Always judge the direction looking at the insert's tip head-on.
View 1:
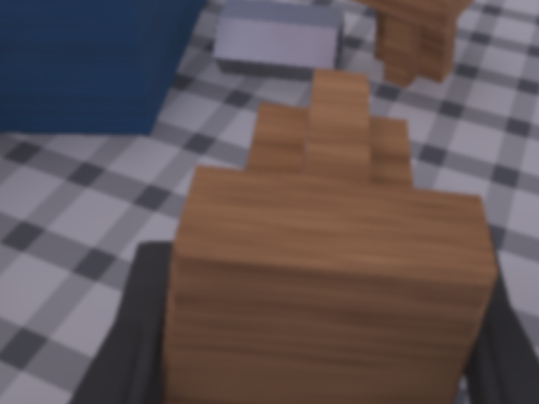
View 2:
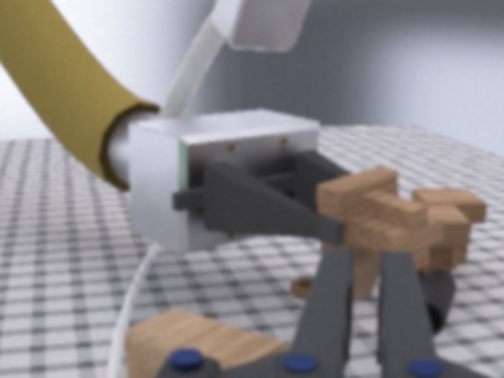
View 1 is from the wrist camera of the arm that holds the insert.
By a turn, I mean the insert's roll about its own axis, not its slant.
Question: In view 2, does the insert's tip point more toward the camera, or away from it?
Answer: toward

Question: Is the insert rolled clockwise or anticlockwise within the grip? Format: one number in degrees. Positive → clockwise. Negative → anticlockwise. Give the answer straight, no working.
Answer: -7.6

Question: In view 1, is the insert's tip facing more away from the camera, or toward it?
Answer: away
